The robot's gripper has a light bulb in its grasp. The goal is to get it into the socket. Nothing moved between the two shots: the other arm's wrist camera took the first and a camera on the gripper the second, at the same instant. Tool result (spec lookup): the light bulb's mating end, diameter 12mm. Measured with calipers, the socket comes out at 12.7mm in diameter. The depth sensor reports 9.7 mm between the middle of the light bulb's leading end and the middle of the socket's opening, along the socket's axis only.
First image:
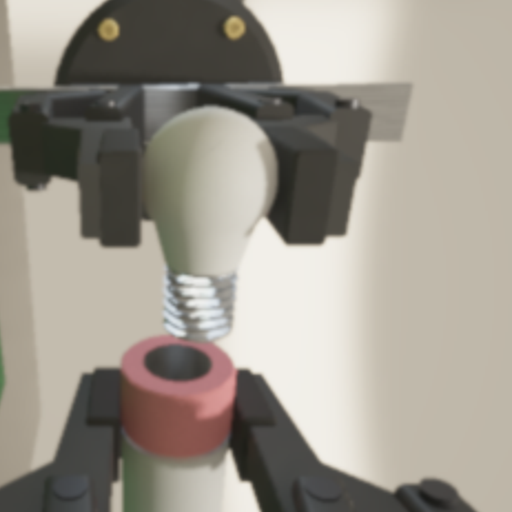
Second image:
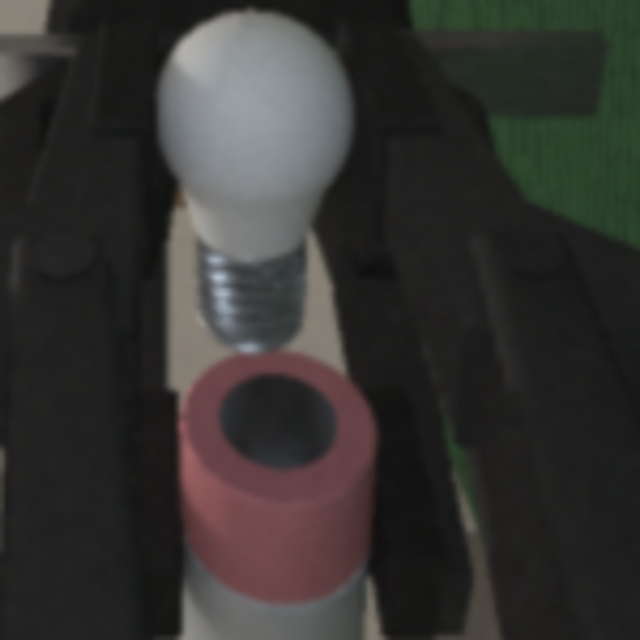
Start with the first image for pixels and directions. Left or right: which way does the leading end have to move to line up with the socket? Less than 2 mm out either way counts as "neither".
Left
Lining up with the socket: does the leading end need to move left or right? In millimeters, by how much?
Left, 3.3 mm
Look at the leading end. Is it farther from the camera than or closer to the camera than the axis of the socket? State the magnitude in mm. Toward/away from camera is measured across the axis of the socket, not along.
Closer, 3.8 mm
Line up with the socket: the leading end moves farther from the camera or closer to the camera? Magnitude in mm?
Farther, 3.8 mm
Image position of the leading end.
(198, 326)
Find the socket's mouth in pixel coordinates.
(177, 361)
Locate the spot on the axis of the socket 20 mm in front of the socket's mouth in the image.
(181, 260)
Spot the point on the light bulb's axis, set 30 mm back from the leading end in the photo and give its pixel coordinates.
(208, 143)
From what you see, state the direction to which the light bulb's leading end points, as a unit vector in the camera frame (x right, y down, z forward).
[0.01, 0.90, 0.43]
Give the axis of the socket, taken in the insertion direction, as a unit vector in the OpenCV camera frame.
[0.01, 0.90, 0.43]
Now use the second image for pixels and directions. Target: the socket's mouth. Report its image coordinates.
(277, 418)
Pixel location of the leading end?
(249, 316)
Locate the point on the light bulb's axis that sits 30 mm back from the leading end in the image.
(254, 66)
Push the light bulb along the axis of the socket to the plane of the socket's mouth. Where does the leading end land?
(248, 388)
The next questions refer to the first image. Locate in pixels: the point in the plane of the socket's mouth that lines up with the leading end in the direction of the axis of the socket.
(195, 375)
